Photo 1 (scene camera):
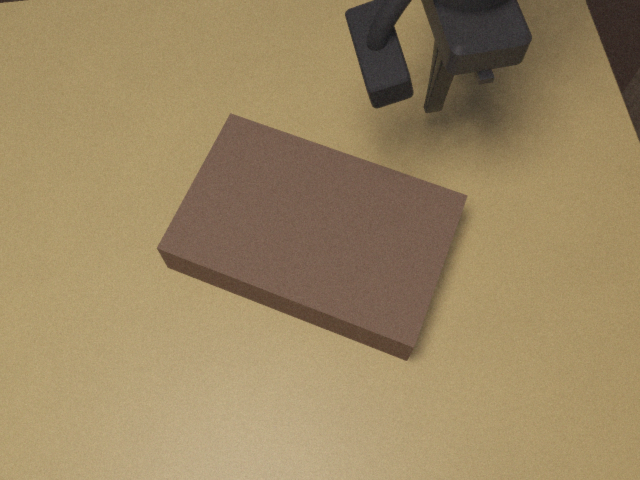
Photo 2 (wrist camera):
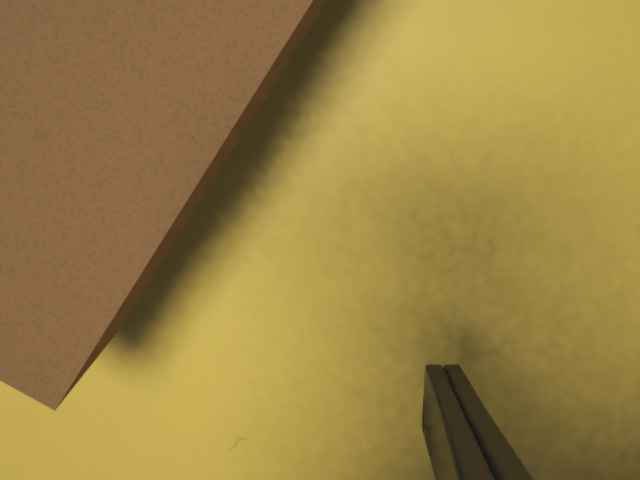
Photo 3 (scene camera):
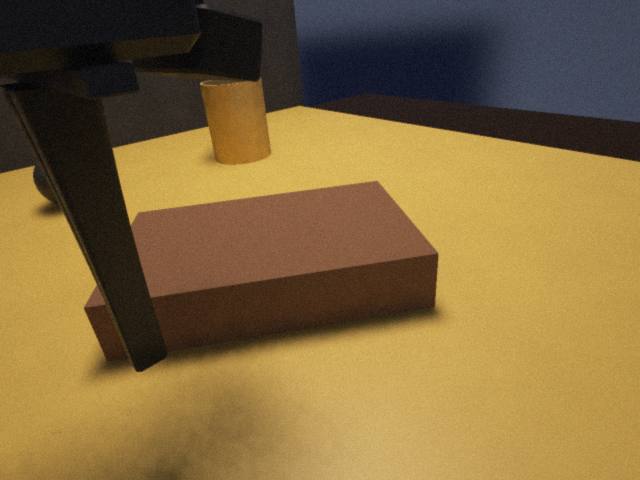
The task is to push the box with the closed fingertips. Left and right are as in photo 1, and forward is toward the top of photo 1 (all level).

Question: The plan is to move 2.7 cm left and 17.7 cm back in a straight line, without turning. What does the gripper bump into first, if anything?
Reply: Nothing
